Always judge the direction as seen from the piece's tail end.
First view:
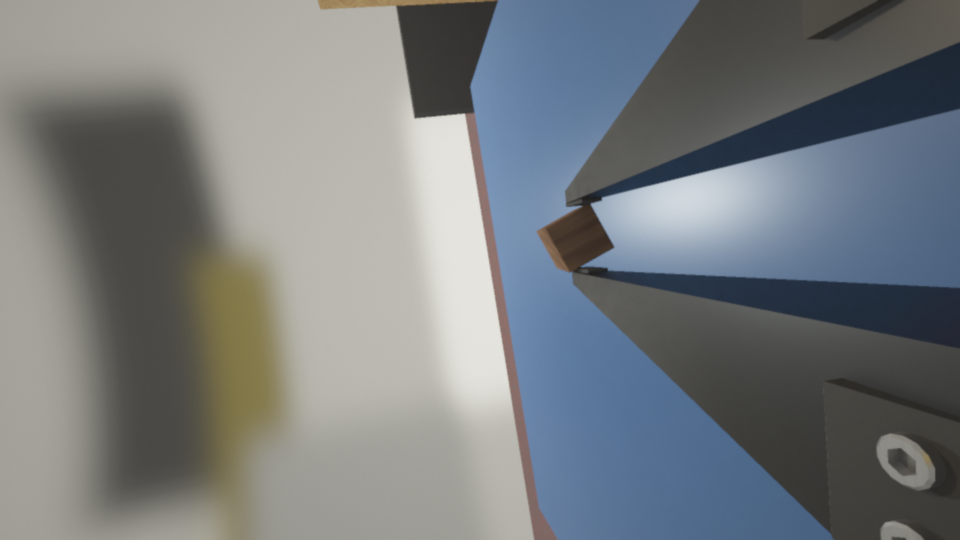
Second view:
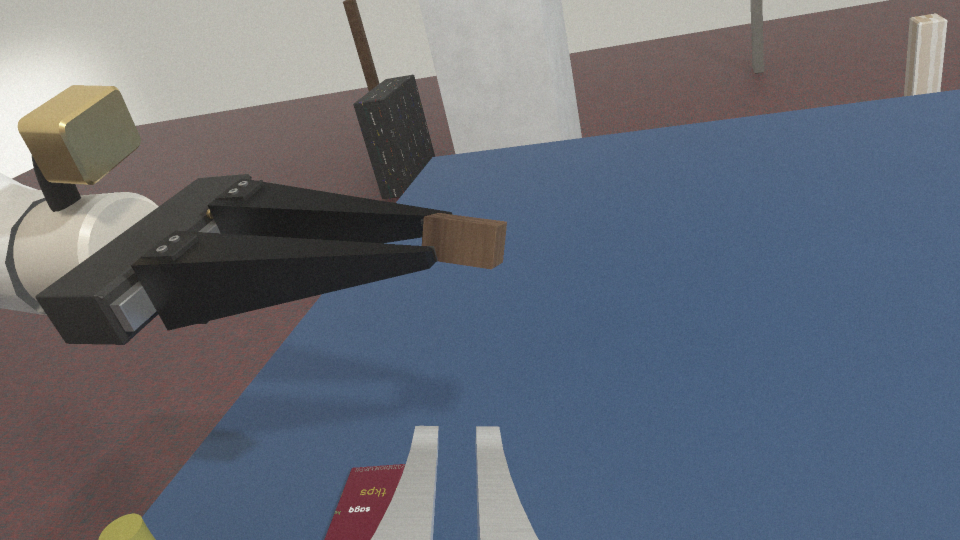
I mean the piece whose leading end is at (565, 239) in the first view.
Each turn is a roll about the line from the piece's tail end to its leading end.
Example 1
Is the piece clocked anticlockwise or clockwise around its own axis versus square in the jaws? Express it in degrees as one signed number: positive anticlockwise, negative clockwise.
24
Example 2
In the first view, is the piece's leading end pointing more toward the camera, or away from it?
Away
